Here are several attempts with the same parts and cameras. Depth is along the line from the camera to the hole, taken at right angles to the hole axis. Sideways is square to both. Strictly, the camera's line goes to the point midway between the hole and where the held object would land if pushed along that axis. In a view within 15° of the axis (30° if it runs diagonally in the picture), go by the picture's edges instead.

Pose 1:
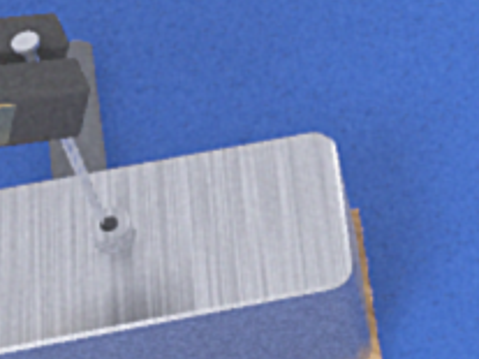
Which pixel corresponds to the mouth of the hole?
(109, 223)

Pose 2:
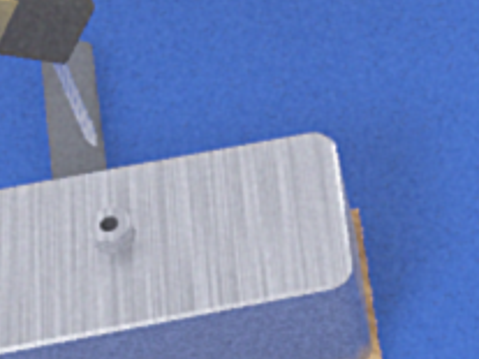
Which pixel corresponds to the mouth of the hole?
(109, 223)

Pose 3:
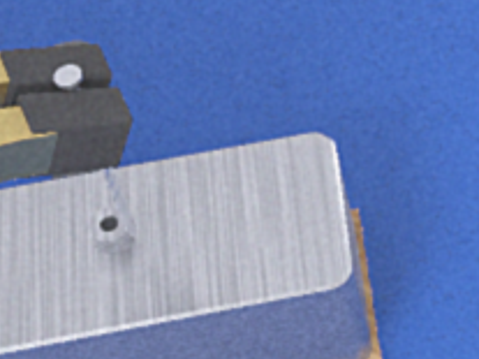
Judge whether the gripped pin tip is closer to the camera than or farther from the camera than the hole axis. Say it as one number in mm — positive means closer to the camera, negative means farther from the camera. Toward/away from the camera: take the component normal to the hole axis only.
+6.7
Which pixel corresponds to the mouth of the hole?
(109, 223)

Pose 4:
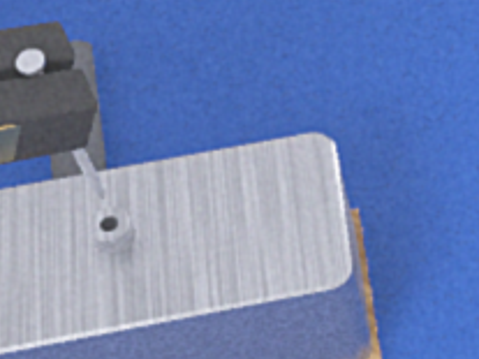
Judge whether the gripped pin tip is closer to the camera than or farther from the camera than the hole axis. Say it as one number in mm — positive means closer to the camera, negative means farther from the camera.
-0.2
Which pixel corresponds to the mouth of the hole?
(109, 223)

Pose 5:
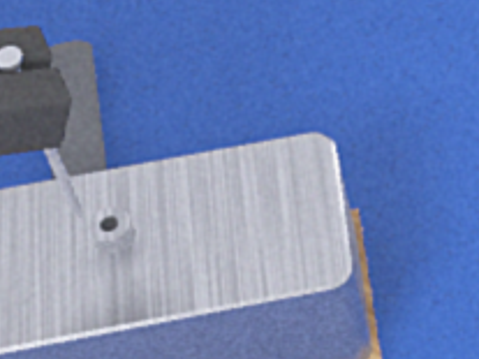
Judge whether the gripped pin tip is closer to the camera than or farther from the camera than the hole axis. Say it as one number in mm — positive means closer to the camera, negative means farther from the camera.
-3.5
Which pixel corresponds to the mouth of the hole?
(109, 223)

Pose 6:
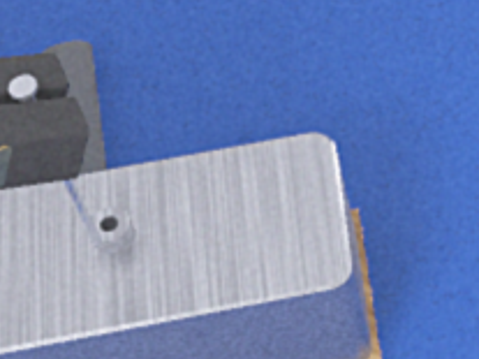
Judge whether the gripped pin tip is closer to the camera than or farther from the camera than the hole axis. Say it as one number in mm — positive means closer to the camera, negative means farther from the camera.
+9.2
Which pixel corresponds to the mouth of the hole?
(109, 223)

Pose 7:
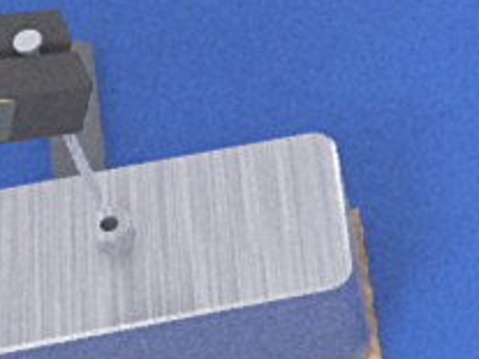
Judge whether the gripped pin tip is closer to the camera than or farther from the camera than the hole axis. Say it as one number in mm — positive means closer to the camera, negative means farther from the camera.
0.0
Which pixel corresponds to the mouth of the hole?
(109, 223)

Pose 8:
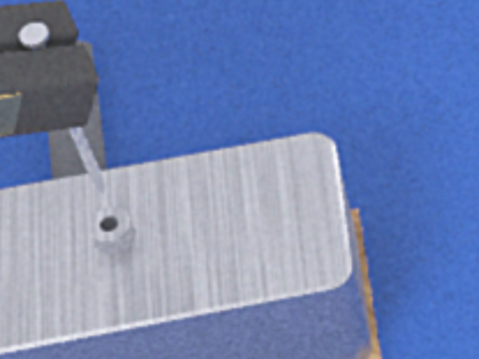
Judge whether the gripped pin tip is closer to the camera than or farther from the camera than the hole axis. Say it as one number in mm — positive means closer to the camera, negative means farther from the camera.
0.0
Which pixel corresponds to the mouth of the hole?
(109, 223)
